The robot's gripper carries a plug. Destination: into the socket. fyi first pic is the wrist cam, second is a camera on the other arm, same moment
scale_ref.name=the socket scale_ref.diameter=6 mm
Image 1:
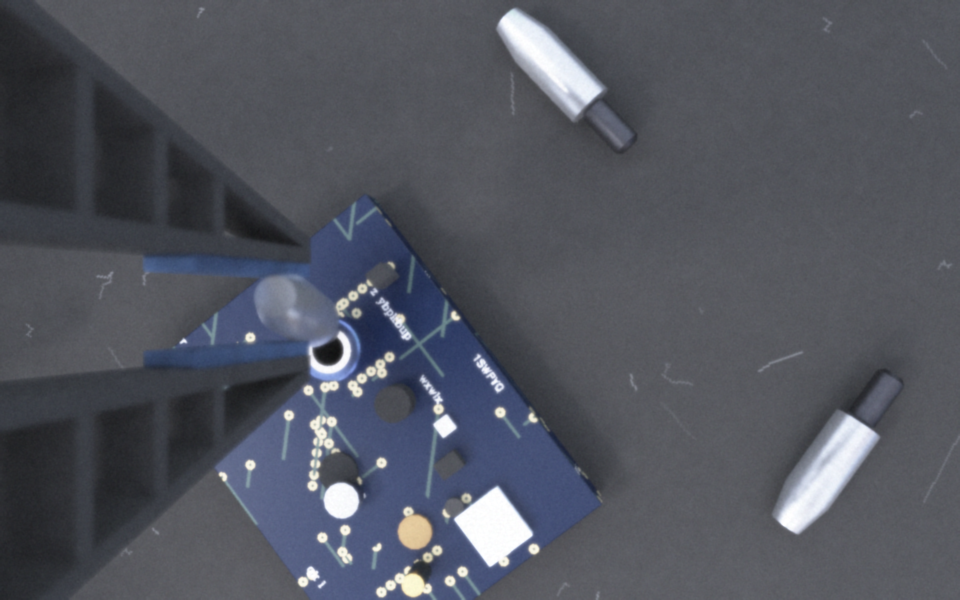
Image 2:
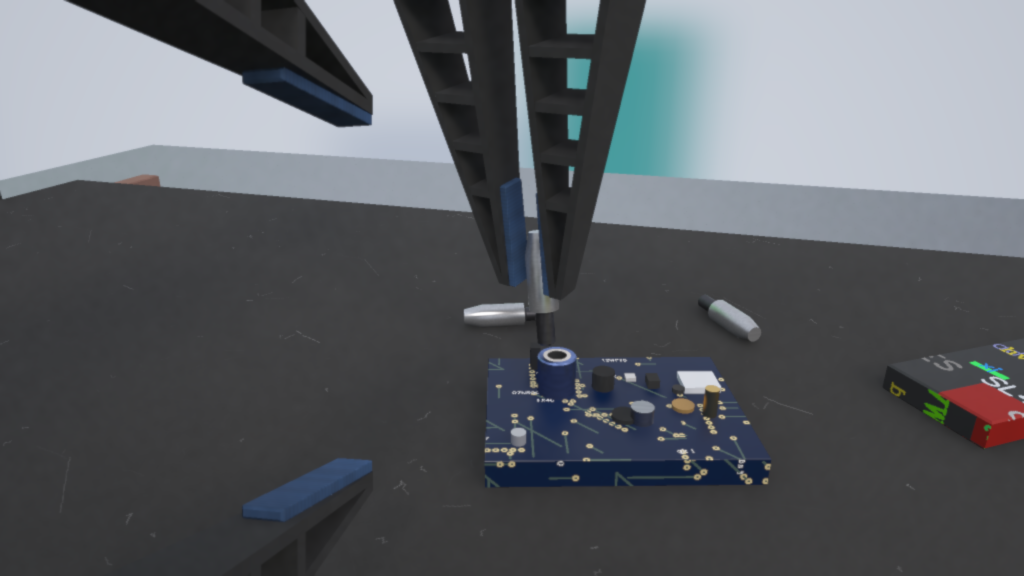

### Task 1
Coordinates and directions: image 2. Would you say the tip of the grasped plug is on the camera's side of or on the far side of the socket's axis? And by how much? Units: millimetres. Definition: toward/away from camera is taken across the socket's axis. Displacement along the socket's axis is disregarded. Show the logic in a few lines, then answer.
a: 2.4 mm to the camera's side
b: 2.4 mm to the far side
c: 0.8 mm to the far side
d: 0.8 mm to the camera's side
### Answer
Image 2: tip at (546, 344), socket at (557, 355)
Image 1: tip at (325, 328), socket at (328, 350)
Let g be the gap along the axis, d the offset away from image 2's camera, and s the offset to the right in image 2
s ≈ -3.2 mm
In image 2 it looks 3.2 mm out along the axis: 0.89 g + 0.46 d = 3.2
In image 1 it looks -0.3 mm out along the axis: 0.28 g - 0.89 d - 0.36 s = -0.3
Solving: g = 2.4 mm, d = 2.4 mm
Final answer: b
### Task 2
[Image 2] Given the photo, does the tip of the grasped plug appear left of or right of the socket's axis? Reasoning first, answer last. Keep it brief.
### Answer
Tip at (546, 344), socket at (557, 355)
Gap along the axis ≈ 2.4 mm
Pushed straight in, it lands at (546, 351)
Its miss has a component of 10.5 px left
Scale that way ≈ 3.32 px/mm
Offset = 10.5 / 3.32 = 3.2 mm
Final answer: Left
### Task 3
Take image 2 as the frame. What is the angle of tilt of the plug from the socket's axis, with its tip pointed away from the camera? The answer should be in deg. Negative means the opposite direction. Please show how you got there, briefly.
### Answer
Tip at (546, 344)
30 mm back along its center line: (539, 246)
If it were straight, that would be at (548, 250)
The difference has a component of 5.2 px away from the camera
At about 1.11 px/mm, that's 5.2 / 1.11 = 4.7 mm
Its rear end leans asin(4.7 / 30) = 9° that way, so its tip points towards the camera
Final answer: -9
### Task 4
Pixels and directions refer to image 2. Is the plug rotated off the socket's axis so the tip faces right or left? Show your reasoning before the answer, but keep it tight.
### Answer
Tip at (546, 344)
30 mm back along its center line: (539, 246)
If it were straight, that would be at (548, 250)
The difference has a component of 9.5 px left
At about 3.46 px/mm, that's 9.5 / 3.46 = 2.7 mm
Its rear end leans asin(2.7 / 30) = 5° that way, so its tip points right
Final answer: Right
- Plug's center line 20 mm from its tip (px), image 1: (299, 311)
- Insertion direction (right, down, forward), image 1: [0.10, 0.00, 0.99]
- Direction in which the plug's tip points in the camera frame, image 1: [0.02, 0.16, 0.99]
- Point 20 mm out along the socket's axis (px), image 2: (558, 293)
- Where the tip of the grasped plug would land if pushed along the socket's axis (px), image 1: (329, 328)
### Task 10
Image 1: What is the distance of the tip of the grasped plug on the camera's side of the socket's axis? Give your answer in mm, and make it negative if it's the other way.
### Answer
0.8
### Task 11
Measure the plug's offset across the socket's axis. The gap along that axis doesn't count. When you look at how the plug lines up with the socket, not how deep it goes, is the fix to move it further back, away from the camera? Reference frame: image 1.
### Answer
Yes
